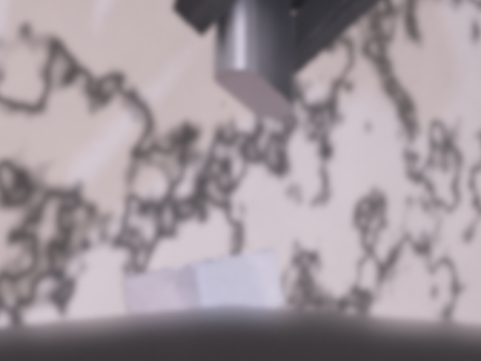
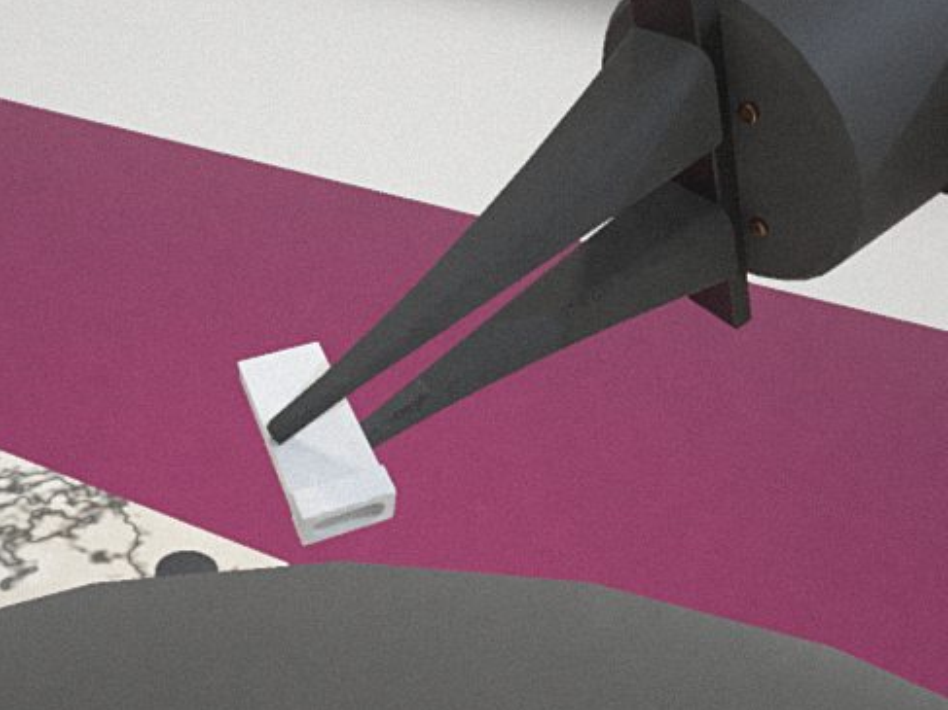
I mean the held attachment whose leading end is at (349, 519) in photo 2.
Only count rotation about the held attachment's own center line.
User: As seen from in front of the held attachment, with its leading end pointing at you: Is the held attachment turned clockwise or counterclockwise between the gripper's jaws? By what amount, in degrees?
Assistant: 27 degrees clockwise

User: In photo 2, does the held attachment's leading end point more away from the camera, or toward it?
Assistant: toward
